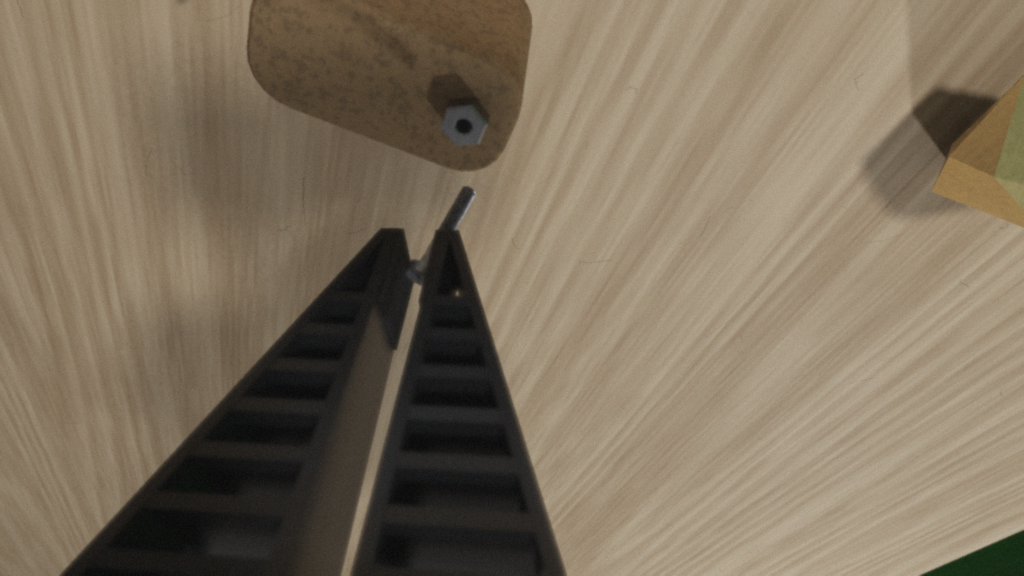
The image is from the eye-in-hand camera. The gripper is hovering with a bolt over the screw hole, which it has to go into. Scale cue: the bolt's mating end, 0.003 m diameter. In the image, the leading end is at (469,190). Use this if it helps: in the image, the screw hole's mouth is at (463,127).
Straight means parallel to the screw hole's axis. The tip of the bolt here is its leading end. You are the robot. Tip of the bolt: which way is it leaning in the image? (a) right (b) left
a

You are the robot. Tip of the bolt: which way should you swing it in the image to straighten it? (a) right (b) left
b
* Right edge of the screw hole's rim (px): (471,129)
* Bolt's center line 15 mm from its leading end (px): (434,252)

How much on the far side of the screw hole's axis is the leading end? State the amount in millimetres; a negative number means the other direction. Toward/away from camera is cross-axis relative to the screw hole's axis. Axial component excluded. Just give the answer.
6.7

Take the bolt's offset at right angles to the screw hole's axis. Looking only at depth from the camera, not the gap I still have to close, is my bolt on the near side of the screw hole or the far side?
It's on the far side.
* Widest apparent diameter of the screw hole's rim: 17 px
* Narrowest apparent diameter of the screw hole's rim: 15 px
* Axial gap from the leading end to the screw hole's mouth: 10.8 mm

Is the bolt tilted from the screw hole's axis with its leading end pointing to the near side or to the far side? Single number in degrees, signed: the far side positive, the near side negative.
-22.1

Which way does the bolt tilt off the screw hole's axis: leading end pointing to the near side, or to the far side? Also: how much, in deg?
Near side, 22.1°
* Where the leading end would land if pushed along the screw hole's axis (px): (475,160)
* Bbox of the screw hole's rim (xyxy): [455, 119, 471, 134]
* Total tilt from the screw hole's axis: 26.1°
